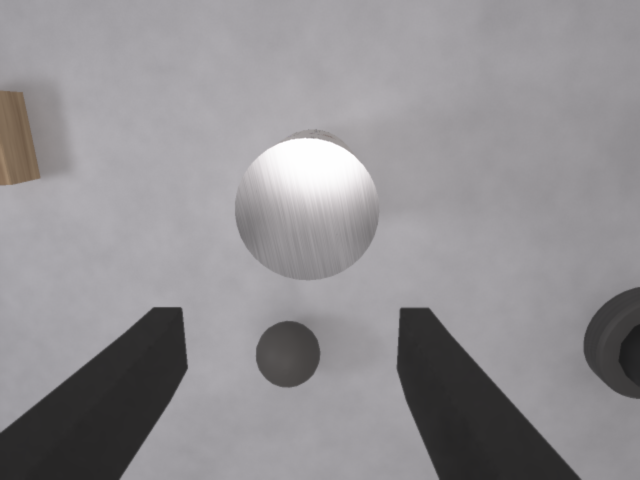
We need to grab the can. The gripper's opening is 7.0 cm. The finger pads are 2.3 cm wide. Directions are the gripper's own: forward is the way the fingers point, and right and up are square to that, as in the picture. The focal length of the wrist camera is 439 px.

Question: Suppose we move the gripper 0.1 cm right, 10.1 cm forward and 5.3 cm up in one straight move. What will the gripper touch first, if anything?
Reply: The can
